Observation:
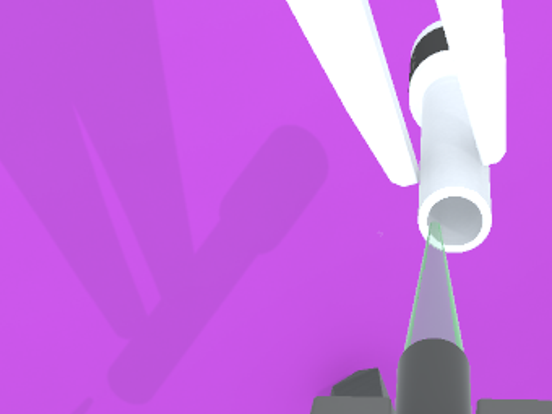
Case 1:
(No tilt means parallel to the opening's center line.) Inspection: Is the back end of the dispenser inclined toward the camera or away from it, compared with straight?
The back end is inclined 5° toward the camera.
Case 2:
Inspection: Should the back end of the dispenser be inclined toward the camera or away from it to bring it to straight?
The back end should be inclined 5° away from the camera.
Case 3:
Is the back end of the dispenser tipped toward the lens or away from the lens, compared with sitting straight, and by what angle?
Toward the lens, 5°
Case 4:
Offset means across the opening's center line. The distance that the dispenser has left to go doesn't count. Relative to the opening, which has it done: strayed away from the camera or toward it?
toward
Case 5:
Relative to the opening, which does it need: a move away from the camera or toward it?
away
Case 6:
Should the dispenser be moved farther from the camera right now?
Yes
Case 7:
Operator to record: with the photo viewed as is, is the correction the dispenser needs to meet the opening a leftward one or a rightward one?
Rightward
